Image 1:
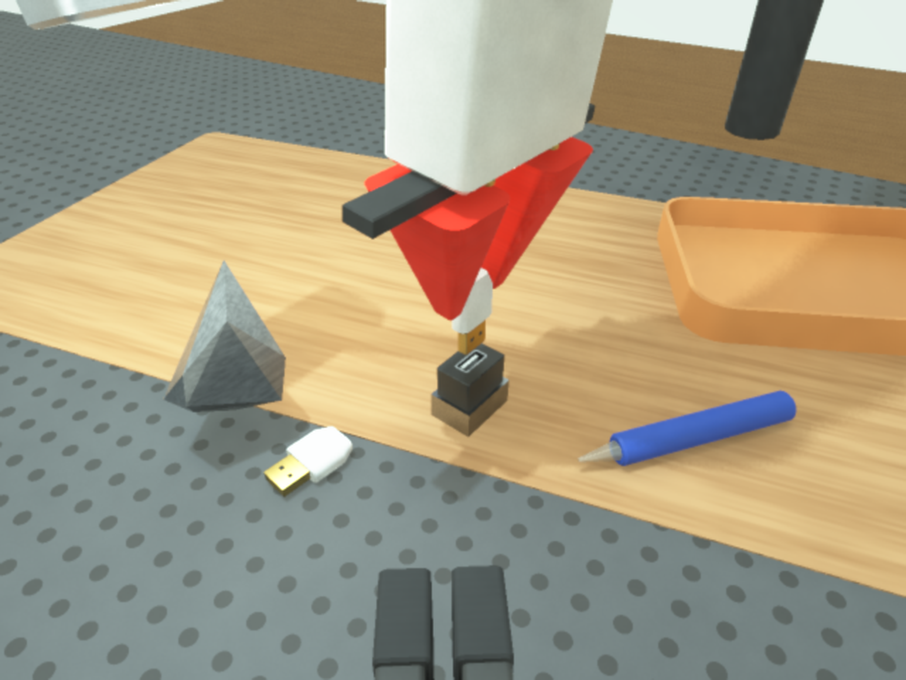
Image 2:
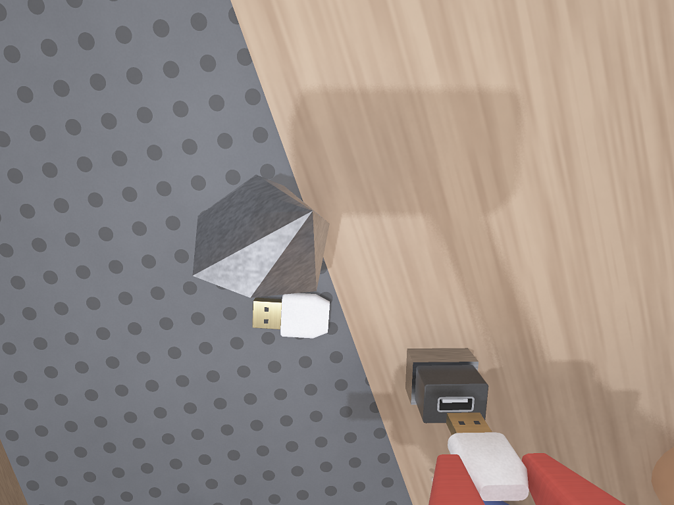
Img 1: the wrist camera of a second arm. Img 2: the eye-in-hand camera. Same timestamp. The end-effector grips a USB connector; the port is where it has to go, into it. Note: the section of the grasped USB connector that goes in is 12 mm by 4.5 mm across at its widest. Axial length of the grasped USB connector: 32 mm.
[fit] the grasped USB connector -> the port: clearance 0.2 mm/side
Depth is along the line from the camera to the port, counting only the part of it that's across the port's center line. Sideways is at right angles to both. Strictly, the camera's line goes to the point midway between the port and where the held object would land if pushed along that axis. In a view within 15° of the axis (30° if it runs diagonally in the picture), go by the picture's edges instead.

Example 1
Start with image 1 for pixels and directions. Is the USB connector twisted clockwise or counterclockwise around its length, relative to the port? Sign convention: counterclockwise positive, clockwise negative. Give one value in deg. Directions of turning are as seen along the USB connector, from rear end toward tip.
0

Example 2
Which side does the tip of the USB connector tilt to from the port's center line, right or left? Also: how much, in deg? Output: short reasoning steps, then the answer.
Tip at [471, 345]
20 mm back along its center line: [472, 303]
If it were straight, that would be at [472, 303]
The difference has a component of 0.4 px left
At about 2.7 px/mm, that's 0.4 / 2.7 = 0.1 mm
Its rear end leans asin(0.1 / 20) = 0° that way
Answer: 0 deg

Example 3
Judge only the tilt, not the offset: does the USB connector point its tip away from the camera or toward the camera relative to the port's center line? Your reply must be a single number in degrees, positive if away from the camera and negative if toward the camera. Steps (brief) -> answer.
Tip at [471, 345]
20 mm back along its center line: [472, 303]
If it were straight, that would be at [472, 303]
The difference has a component of 0.2 px away from the camera
At about 1.57 px/mm, that's 0.2 / 1.57 = 0.1 mm
Its rear end leans asin(0.1 / 20) = 0° that way
Answer: 0
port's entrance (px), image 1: [471, 360]
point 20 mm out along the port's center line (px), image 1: [472, 320]
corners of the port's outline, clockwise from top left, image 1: [456, 366], [475, 350], [485, 355], [466, 371]
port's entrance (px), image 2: [455, 404]
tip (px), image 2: [462, 417]
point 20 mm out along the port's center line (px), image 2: [476, 442]
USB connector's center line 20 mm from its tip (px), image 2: [486, 460]
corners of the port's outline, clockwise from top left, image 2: [439, 398], [472, 398], [471, 409], [439, 410]
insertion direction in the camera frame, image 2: [-0.02, -0.21, 0.98]
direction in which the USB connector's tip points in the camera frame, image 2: [-0.02, -0.20, 0.98]
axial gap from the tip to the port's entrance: 7.8 mm
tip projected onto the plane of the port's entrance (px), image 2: [455, 404]
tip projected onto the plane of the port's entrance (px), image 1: [471, 361]
